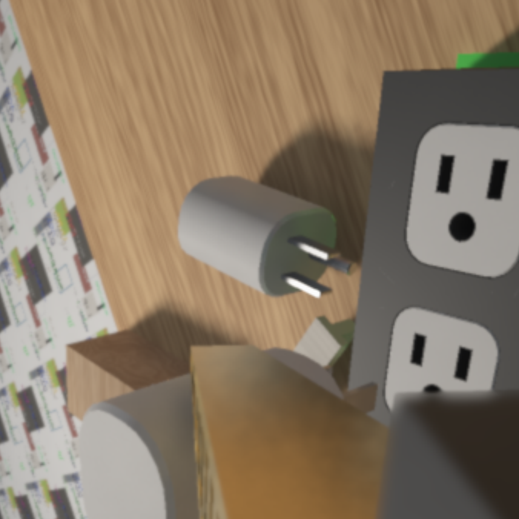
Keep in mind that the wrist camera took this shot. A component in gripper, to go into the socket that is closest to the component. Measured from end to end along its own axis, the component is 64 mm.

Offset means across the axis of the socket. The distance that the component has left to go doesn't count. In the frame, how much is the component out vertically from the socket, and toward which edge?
0.8 mm, toward the top edge
